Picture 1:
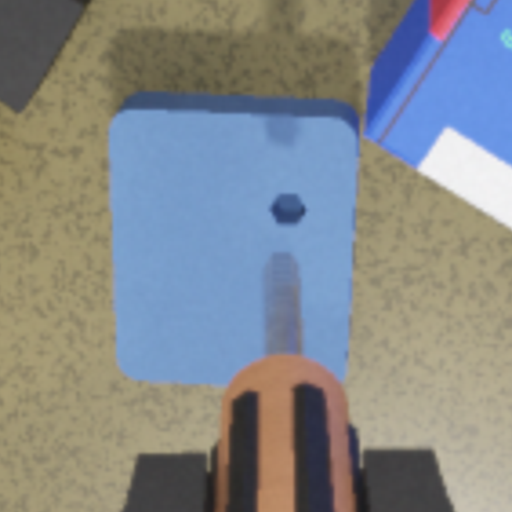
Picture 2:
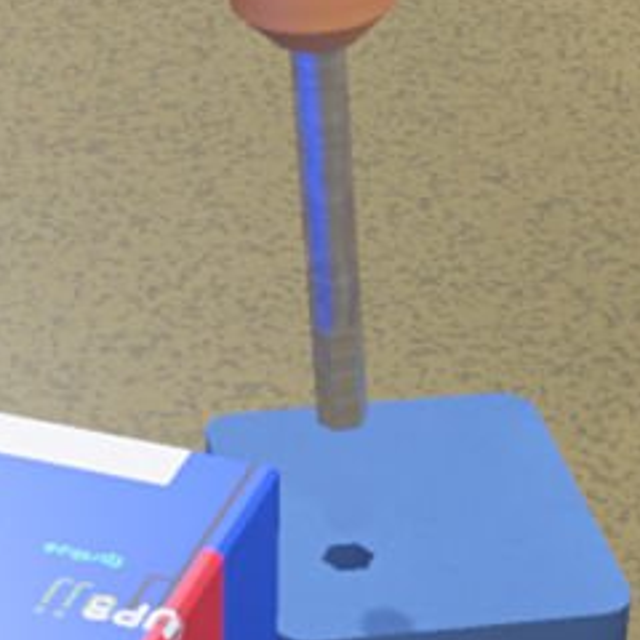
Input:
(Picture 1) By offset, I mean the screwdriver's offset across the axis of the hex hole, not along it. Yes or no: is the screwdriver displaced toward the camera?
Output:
No
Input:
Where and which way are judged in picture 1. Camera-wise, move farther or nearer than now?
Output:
Nearer
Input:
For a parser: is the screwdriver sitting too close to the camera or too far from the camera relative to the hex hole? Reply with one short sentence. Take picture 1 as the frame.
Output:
It is too far from the camera.
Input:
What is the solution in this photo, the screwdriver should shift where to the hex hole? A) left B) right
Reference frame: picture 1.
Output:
A
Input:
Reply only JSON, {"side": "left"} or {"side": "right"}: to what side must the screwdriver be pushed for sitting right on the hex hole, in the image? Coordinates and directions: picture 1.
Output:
{"side": "left"}
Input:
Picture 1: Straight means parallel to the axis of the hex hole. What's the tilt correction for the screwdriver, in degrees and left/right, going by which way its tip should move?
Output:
5° right
